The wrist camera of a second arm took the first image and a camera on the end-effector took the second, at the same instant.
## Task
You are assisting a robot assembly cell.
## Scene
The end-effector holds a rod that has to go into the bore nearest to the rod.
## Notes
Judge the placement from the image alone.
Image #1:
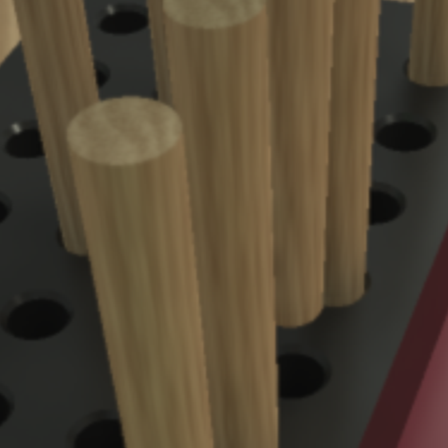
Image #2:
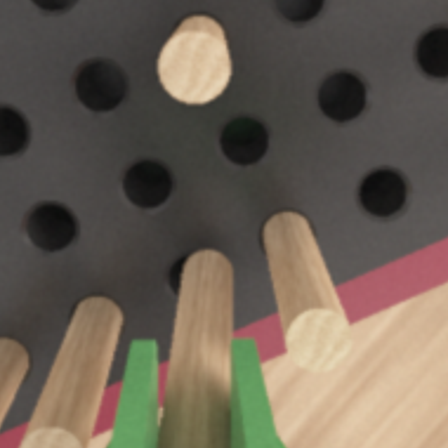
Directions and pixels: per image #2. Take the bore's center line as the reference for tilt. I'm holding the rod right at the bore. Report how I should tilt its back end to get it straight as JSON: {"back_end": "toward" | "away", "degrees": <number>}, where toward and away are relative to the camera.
{"back_end": "toward", "degrees": 2}

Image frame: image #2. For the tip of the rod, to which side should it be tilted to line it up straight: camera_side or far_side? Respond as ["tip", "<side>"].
["tip", "far_side"]

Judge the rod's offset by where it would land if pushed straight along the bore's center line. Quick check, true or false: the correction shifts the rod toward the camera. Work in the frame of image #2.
False

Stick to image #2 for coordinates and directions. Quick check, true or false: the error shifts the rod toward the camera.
True

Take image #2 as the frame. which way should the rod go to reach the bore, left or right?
left

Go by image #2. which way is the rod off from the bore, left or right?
right

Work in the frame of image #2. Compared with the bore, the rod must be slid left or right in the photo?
Left
